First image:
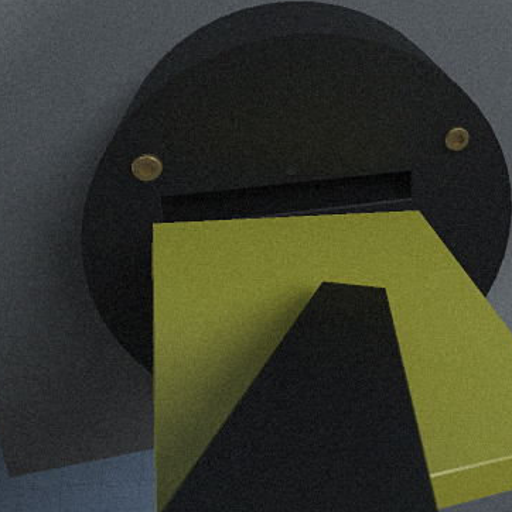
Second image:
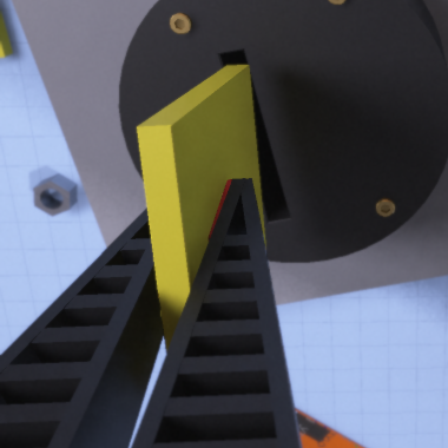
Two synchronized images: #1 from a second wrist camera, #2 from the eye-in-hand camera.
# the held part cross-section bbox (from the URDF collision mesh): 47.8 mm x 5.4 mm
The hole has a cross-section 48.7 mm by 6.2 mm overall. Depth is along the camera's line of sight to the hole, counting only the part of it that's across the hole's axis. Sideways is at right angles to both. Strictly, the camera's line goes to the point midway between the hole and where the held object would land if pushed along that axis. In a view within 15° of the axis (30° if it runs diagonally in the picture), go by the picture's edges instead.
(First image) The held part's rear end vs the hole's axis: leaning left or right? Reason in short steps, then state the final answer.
Leading end at (295, 229)
10 mm back along its center line: (306, 257)
If it were straight, that would be at (299, 257)
The difference has a component of 7.2 px right
At about 6.07 px/mm, that's 7.2 / 6.07 = 1.2 mm
Its rear end leans asin(1.2 / 10) = 7° that way, so its leading end points left
Final answer: Right
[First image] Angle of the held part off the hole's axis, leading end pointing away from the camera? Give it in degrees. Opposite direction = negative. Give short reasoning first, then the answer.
Leading end at (295, 229)
10 mm back along its center line: (306, 257)
If it were straight, that would be at (299, 257)
The difference has a component of 2.2 px away from the camera
At about 5.12 px/mm, that's 2.2 / 5.12 = 0.4 mm
Its rear end leans asin(0.4 / 10) = 2° that way, so its leading end points toward the camera
Final answer: -2
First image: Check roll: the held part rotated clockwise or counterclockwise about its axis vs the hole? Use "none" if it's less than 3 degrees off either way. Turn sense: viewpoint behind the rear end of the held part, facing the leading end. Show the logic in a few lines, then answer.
Across its leading end, its midline runs from (152, 237) to (416, 222)
Matched to the hole, that would run from (153, 255) to (417, 206)
So it's rolled about 8° clockwise
Final answer: Clockwise
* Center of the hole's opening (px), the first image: (293, 198)
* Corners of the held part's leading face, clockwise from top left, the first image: (153, 223), (418, 210), (414, 234), (152, 251)
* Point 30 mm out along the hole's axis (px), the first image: (304, 280)
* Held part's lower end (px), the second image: (247, 160)
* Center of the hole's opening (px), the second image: (256, 140)
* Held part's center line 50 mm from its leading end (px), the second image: (188, 245)
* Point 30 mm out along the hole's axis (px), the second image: (229, 192)
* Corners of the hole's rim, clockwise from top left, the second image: (219, 54), (243, 50), (290, 218), (268, 222)
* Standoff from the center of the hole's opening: 12.5 mm
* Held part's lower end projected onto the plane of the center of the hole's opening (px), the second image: (257, 141)
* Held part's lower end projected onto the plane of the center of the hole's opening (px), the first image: (291, 199)
